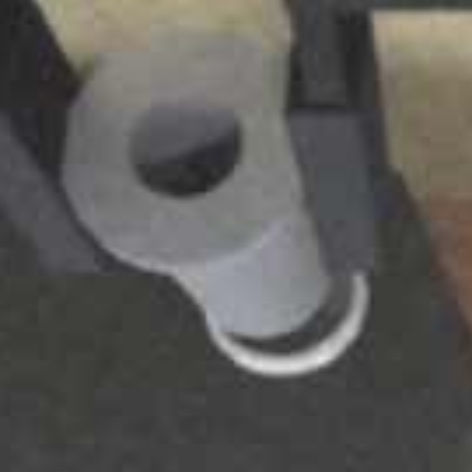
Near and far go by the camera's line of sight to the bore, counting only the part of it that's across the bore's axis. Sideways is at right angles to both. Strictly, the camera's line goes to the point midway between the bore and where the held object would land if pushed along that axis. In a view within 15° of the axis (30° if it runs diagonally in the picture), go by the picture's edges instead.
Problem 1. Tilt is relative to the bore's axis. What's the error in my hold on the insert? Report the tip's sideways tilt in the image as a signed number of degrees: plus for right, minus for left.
5°

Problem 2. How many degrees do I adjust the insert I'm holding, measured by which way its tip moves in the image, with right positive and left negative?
-5°

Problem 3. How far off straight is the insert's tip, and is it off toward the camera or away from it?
8°, away from the camera

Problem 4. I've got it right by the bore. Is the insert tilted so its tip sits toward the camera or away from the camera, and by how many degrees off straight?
Tip away from the camera, 8°

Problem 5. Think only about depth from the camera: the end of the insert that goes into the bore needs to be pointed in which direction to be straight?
Toward the camera

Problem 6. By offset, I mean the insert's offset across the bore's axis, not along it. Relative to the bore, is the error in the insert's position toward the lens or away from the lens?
Toward the lens

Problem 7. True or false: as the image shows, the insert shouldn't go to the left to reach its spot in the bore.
True

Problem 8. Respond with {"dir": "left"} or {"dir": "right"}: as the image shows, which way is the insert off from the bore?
{"dir": "left"}
